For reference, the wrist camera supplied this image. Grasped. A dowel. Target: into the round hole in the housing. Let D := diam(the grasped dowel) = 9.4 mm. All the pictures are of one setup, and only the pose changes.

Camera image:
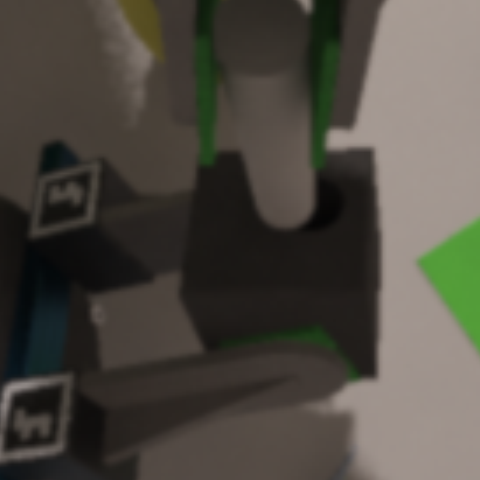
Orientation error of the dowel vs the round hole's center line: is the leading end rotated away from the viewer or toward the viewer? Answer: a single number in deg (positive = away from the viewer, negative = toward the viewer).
21
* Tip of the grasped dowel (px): (285, 200)

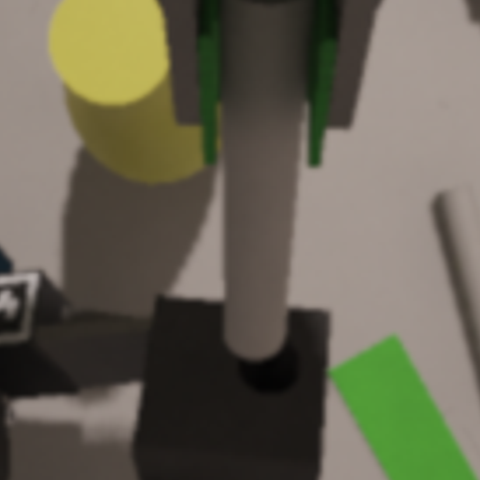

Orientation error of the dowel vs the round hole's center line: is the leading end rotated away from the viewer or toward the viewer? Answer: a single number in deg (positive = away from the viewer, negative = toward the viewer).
-4
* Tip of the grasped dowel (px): (254, 332)

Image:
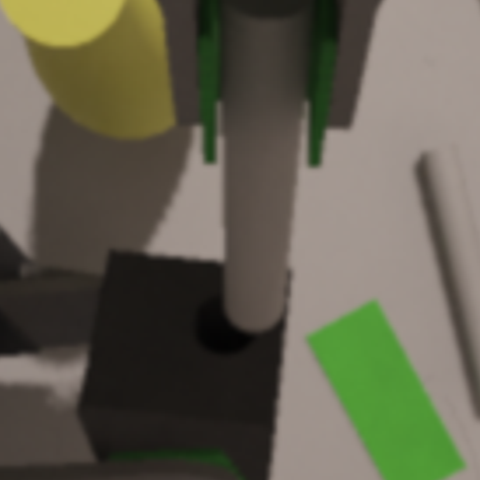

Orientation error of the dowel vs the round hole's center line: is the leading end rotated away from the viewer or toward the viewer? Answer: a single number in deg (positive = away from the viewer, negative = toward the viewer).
0
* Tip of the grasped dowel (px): (254, 304)

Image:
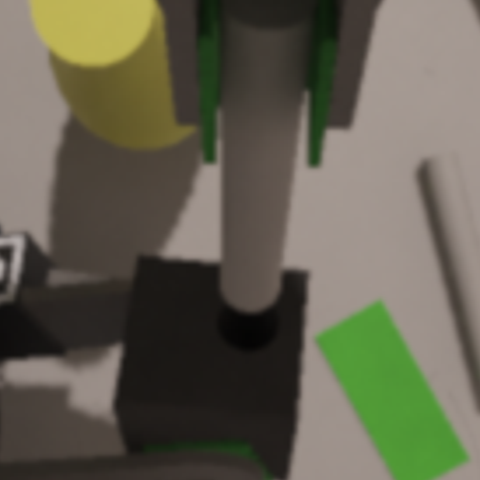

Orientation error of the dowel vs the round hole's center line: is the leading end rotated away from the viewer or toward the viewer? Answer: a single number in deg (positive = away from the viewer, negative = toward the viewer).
4
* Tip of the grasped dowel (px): (250, 284)

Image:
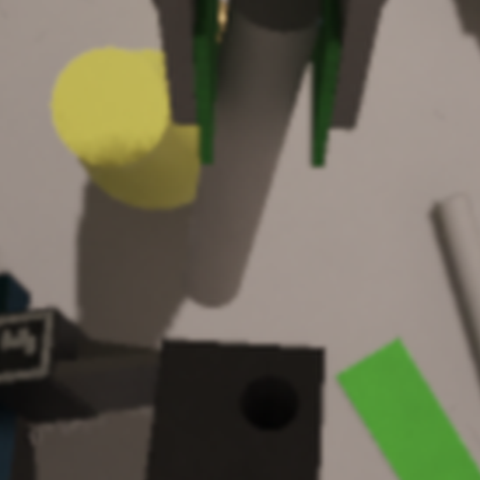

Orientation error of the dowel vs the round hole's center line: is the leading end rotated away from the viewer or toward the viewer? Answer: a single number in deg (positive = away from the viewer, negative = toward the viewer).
4
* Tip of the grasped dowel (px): (211, 281)

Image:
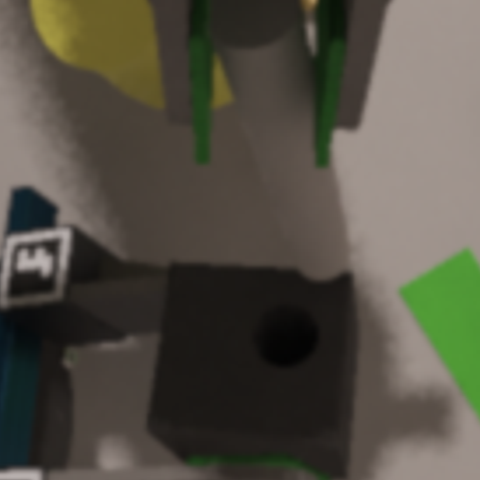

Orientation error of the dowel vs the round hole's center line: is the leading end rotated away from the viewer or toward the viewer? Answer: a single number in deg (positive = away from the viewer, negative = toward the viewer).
2
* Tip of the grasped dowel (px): (322, 252)

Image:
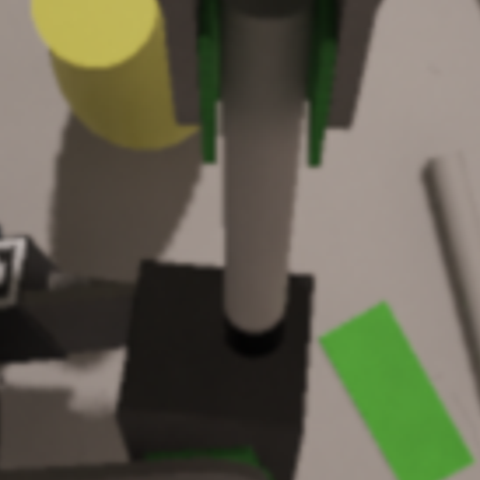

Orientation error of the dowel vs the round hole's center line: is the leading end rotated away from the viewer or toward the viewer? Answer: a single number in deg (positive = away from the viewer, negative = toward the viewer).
0
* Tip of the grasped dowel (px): (254, 304)

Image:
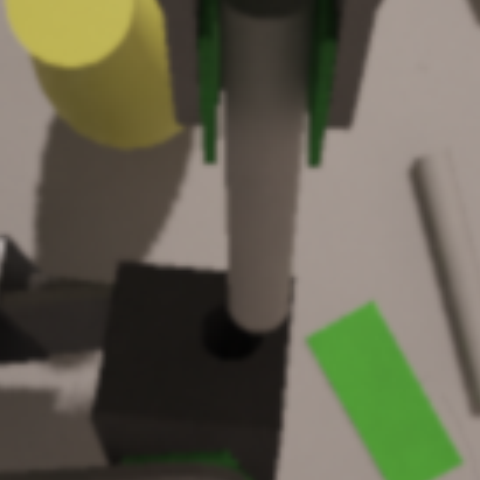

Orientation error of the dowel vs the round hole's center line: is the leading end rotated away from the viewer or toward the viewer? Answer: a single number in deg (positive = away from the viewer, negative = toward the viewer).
0
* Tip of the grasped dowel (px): (259, 304)
